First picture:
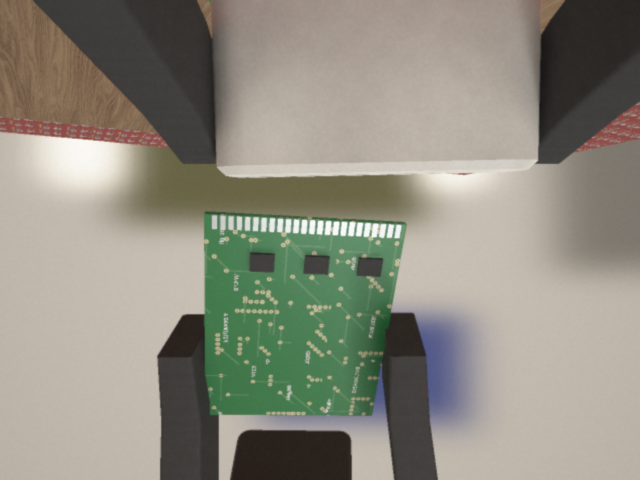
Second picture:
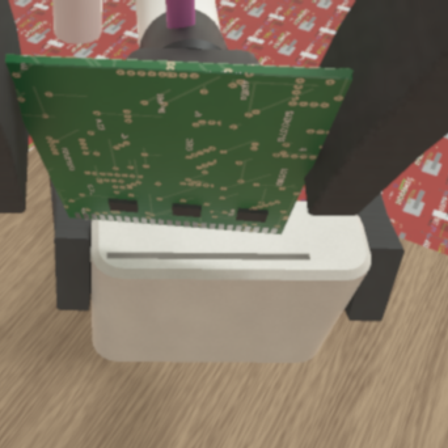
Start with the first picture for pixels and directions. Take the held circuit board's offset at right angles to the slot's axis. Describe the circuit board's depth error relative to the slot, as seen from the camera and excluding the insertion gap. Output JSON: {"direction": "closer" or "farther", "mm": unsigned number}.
{"direction": "closer", "mm": 2}
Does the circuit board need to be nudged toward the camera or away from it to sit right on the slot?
Away from it
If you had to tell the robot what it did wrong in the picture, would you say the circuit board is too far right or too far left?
I'd say it's too far left.
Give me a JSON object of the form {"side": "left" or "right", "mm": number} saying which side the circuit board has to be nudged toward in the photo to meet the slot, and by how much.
{"side": "right", "mm": 10}
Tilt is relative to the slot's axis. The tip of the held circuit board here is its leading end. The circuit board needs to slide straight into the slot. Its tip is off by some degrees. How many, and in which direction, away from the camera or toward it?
20 degrees, toward the camera.
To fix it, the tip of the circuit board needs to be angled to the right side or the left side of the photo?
It needs to be angled to the left side.
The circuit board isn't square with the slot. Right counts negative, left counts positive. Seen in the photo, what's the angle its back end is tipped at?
7°
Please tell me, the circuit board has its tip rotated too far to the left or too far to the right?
Too far to the right.
